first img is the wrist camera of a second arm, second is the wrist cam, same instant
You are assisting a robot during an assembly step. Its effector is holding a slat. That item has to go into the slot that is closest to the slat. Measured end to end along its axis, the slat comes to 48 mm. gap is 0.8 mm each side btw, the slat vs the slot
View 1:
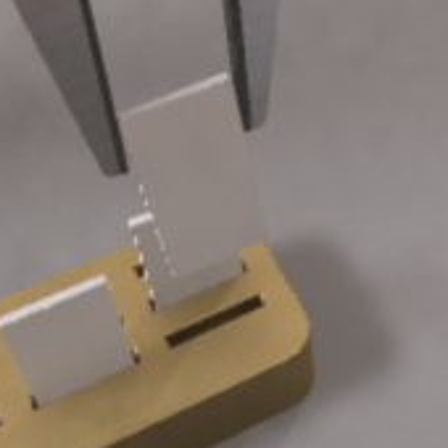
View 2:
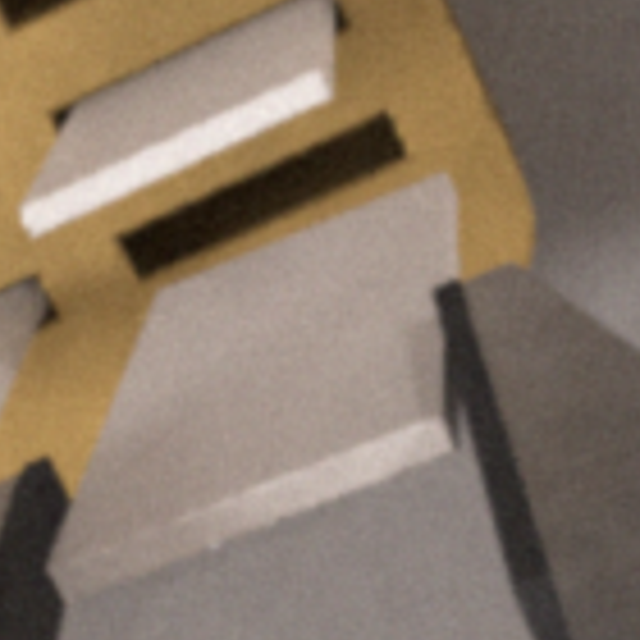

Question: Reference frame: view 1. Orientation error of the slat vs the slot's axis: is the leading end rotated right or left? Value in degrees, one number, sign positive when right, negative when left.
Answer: 2.7
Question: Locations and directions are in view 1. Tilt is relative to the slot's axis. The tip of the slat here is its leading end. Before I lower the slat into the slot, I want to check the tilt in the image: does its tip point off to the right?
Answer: Yes
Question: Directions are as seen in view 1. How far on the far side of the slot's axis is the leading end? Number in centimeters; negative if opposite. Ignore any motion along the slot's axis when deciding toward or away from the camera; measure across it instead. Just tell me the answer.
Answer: 0.08
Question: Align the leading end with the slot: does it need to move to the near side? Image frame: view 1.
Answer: yes
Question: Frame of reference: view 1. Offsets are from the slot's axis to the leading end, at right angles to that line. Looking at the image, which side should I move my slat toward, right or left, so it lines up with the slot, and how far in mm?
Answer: Left, 4.0 mm
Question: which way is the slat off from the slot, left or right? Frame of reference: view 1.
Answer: right
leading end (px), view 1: (220,256)
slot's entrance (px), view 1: (215,319)
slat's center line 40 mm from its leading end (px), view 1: (182,128)
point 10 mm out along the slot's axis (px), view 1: (209,293)
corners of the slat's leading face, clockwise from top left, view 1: (171,273), (265,232), (268,239), (174,280)
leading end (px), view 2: (306,244)
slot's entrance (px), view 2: (261,198)
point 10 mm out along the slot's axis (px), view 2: (257,230)
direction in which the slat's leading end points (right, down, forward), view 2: [0.09, -0.34, 0.94]
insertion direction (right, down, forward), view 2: [0.05, -0.32, 0.95]
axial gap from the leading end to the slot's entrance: 2.05 cm
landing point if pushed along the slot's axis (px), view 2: (309,176)
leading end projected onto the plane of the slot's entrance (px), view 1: (232,311)
